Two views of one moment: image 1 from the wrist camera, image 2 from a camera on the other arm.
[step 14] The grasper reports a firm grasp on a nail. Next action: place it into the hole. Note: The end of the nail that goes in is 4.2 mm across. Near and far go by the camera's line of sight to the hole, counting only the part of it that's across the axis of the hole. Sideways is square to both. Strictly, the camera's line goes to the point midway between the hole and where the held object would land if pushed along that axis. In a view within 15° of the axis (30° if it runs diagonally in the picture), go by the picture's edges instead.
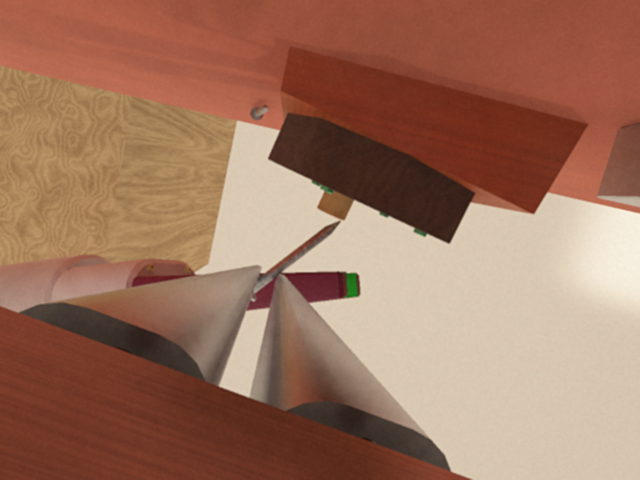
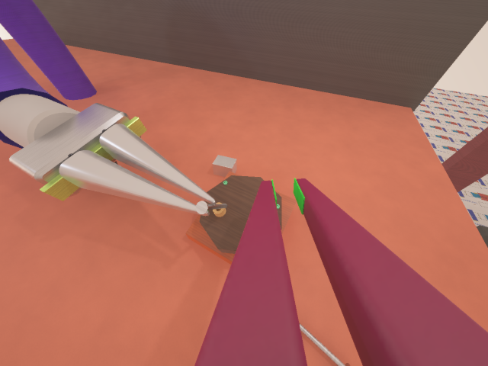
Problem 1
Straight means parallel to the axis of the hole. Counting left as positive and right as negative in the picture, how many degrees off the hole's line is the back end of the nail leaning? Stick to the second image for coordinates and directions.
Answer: 21.6°
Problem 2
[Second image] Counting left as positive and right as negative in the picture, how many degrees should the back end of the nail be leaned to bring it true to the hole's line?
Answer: -21.6°
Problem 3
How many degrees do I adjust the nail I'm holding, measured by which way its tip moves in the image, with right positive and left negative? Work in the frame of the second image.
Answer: -21.6°
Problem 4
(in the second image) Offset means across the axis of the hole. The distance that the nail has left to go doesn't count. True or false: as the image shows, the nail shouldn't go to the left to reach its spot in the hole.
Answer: False
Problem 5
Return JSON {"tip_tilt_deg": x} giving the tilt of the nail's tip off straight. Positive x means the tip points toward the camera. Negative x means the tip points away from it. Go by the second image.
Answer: {"tip_tilt_deg": -17.6}
